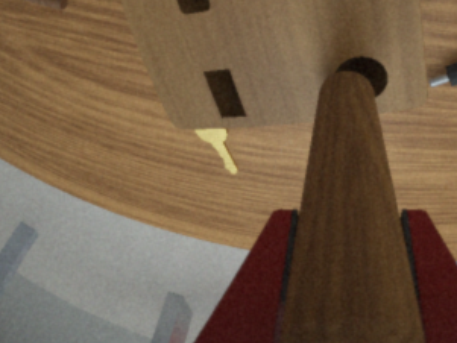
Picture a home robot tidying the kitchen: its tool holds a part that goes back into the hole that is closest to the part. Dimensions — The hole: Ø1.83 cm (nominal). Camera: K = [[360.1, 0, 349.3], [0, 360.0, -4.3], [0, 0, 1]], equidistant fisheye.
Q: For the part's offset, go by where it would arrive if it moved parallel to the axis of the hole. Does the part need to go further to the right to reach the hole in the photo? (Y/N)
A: Y
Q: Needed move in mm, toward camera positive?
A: 2.8 mm
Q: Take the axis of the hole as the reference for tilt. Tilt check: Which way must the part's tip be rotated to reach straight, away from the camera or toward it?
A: The tip must be rotated 12° toward the camera.
